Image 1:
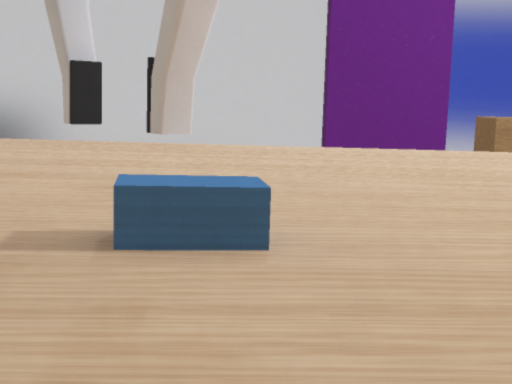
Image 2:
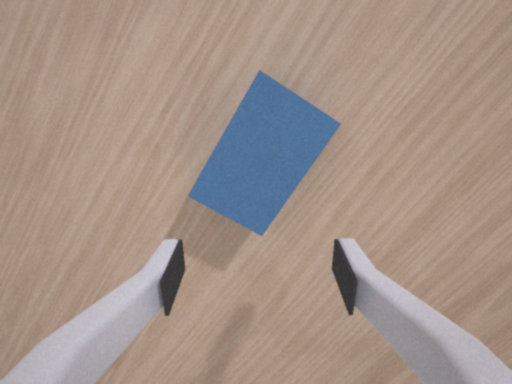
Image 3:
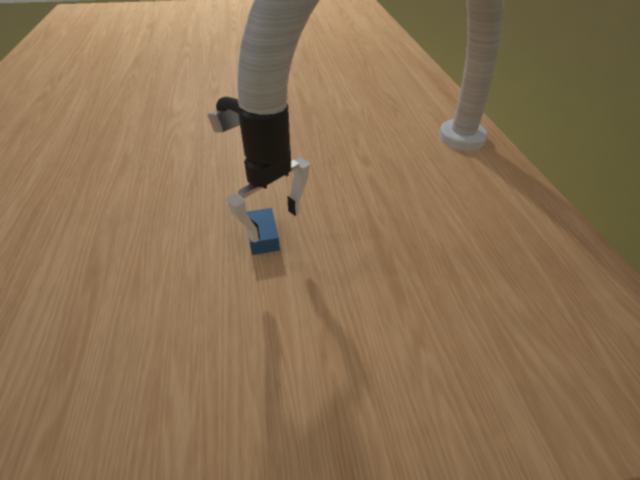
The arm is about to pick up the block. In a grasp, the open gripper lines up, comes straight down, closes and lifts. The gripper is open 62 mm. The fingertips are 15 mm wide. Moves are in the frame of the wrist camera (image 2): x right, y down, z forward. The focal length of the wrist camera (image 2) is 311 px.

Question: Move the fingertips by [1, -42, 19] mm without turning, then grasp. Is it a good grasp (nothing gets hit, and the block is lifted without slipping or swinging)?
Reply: Yes

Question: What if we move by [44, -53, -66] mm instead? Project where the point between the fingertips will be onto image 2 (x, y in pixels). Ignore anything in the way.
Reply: [472, 58]

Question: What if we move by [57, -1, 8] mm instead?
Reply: [387, 248]
